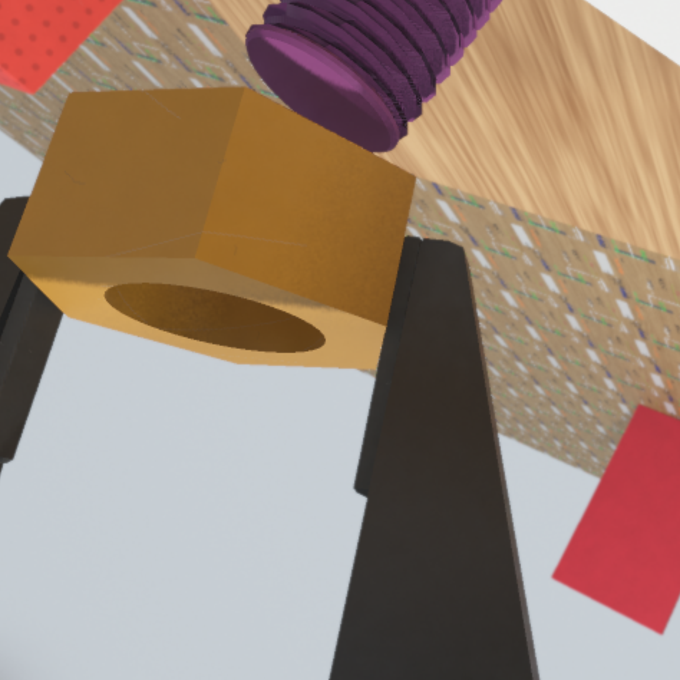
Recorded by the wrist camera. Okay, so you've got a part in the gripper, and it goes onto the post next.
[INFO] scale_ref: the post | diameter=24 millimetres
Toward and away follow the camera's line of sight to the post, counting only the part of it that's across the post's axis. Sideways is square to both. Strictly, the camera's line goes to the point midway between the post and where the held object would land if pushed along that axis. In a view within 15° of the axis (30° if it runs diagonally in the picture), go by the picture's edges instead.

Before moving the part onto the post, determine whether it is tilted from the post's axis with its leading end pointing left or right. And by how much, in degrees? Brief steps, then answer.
Leading end at (260, 176)
20 mm back along its center line: (221, 318)
If it were straight, that would be at (163, 301)
The difference has a component of 56.0 px right
At about 8.91 px/mm, that's 56.0 / 8.91 = 6.3 mm
Its tail end leans asin(6.3 / 20) = 18° that way, so its leading end points left
Answer: Left, 18°
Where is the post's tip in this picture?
(320, 99)
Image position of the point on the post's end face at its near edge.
(339, 74)
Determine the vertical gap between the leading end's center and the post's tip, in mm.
13.8 mm
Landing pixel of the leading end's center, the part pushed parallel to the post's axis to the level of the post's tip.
(320, 99)
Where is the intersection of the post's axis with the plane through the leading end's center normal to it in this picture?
(260, 176)
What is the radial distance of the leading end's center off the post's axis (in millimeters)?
0.0 mm
